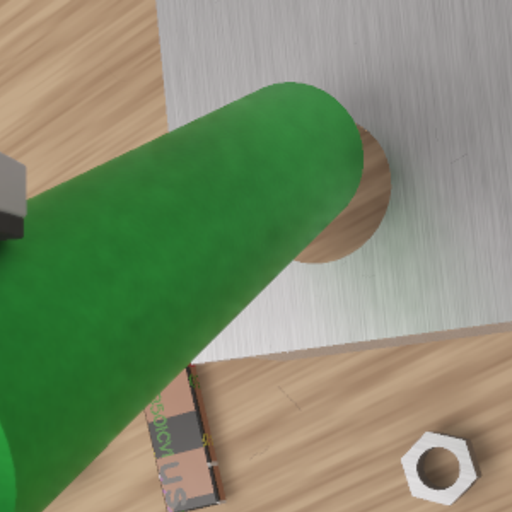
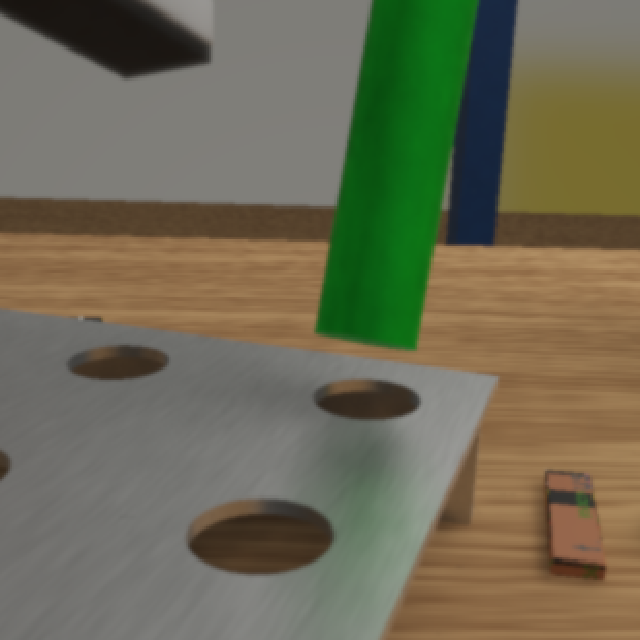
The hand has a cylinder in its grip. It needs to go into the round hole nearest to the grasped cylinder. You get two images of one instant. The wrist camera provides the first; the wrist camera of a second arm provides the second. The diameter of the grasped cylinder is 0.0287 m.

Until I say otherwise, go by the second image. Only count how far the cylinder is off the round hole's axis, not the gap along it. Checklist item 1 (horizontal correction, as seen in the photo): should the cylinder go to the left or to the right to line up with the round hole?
Right
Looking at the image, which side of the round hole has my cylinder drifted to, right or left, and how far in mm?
Left, 1.1 mm
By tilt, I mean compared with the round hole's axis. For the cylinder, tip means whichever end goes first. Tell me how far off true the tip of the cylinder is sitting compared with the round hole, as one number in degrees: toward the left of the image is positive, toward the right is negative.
7°
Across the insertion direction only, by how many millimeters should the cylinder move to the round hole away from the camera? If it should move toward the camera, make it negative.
+2.6 mm
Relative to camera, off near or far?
Near
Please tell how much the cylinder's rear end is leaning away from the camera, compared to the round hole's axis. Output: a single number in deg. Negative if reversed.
22
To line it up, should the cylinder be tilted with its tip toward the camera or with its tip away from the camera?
Tilt it 22° with its tip away from the camera.
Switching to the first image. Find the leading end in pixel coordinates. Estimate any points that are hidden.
(290, 158)
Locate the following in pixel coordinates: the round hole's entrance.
(318, 189)
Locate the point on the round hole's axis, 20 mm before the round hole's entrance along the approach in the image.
(286, 171)
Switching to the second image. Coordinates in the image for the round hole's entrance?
(366, 398)
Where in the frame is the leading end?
(365, 341)
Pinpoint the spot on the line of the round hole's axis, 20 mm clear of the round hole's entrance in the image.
(369, 331)
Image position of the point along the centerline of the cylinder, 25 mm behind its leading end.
(380, 252)
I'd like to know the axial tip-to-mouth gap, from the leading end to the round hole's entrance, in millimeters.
18.0 mm
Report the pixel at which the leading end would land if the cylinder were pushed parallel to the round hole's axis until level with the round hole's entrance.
(362, 401)
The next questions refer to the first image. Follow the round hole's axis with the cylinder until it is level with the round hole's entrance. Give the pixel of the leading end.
(318, 176)
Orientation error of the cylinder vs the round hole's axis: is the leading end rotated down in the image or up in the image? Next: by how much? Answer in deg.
Up, 23°
